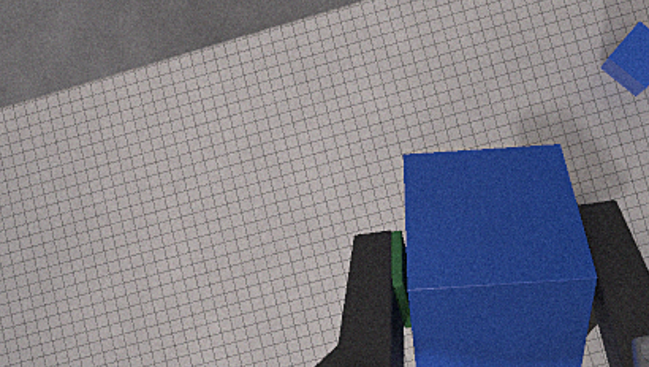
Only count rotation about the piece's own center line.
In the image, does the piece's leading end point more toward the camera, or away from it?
Away

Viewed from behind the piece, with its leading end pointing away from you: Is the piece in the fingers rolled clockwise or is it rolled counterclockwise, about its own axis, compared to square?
Clockwise

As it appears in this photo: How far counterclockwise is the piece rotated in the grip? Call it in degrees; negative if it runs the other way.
-6

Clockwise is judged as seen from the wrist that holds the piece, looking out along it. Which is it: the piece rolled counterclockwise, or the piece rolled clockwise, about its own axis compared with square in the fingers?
Clockwise

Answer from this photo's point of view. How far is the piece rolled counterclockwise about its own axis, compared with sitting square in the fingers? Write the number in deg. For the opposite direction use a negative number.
-6
